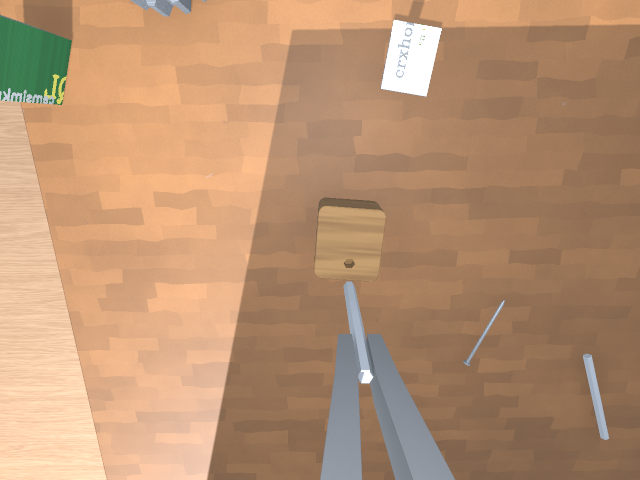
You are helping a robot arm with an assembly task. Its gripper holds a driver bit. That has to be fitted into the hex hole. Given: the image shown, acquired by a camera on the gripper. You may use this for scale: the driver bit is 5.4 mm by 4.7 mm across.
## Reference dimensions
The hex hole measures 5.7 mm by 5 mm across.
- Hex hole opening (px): x=349, y=263
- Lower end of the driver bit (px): x=349, y=285
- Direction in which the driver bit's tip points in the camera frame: [0.00, -0.29, 0.96]
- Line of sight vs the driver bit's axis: 24°
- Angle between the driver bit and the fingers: 0°
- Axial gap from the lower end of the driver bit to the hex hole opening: 20.9 mm
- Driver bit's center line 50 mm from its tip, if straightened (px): x=359, y=343
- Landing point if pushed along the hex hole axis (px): x=346, y=269
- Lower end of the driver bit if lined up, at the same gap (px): x=352, y=279

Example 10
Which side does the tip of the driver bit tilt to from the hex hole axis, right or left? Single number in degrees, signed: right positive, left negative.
0

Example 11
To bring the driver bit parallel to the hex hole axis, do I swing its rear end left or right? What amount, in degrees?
0°

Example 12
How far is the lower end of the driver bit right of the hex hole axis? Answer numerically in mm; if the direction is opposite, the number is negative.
-2.3

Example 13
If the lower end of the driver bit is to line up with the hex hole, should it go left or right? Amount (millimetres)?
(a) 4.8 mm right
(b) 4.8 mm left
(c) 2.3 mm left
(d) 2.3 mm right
d

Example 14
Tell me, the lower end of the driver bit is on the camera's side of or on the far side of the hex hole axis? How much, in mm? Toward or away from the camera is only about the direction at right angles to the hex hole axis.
Far side, 2.9 mm

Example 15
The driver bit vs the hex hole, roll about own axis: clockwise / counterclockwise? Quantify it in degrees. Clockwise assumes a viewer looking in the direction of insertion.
Counterclockwise, 4°

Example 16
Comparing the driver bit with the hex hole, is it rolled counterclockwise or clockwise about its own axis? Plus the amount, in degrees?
Counterclockwise, 4°

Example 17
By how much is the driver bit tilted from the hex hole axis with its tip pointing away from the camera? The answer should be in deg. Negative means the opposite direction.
0
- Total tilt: 0°
